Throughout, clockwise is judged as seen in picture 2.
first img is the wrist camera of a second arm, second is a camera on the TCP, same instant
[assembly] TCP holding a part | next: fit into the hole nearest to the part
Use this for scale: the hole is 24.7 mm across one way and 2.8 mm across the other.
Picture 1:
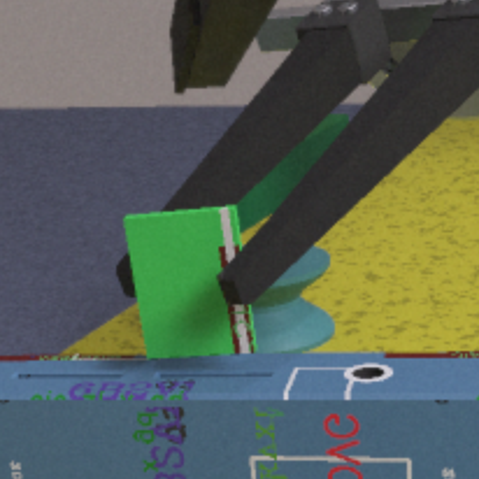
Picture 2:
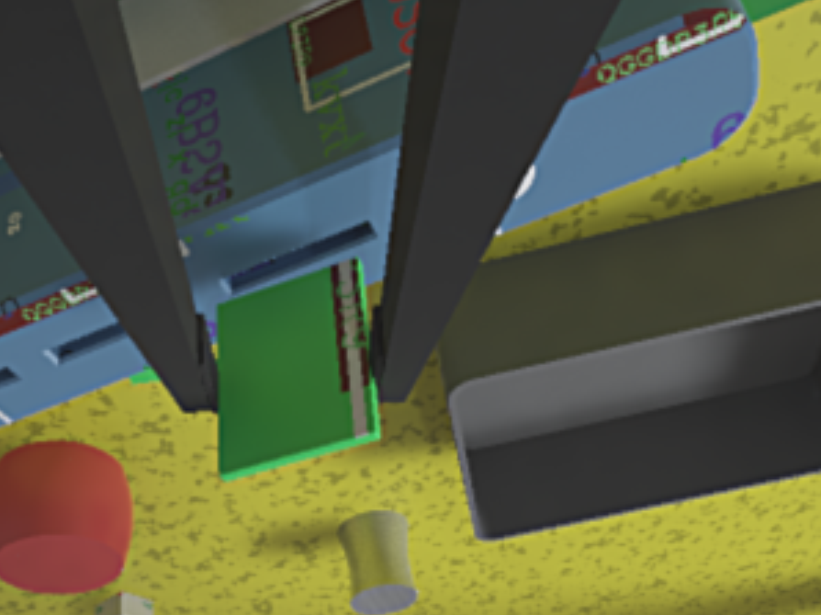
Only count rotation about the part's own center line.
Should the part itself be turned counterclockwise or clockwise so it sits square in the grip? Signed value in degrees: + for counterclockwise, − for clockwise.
-22.3
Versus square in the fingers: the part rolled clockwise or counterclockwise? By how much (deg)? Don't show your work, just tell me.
counterclockwise, 22.3 deg
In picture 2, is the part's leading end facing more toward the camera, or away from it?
away
